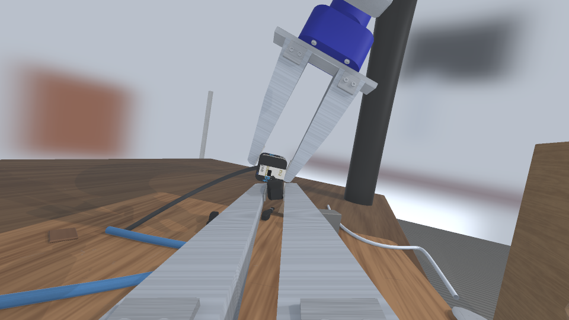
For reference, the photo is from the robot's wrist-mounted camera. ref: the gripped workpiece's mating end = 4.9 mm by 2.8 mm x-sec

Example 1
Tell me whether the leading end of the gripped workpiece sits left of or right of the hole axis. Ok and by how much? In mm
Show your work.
Leading end at x=272, y=178, hole at x=269, y=173
Gap along the axis ≈ 11.8 mm
Pushed straight in, it lands at x=272, y=175
Its miss has a component of 2.8 px right
Scale that way ≈ 1.2 px/mm
Offset = 2.8 / 1.2 = 2.3 mm
Answer: 2.3 mm right

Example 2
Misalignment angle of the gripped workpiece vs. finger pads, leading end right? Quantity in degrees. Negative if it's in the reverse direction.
-7

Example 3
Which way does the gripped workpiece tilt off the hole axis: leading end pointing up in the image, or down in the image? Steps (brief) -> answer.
Leading end at x=272, y=178
50 mm back along its center line: x=276, y=193
If it were straight, that would be at x=274, y=200
The difference has a component of 6.4 px up in the image
At about 1.7 px/mm, that's 6.4 / 1.7 = 3.8 mm
Its tail end leans asin(3.8 / 50) = 4° that way, so its leading end points down in the image
Answer: Down
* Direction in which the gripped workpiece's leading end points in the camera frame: [-0.09, -0.08, 0.99]
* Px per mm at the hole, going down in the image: 1.2
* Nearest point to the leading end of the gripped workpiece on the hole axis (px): x=269, y=176
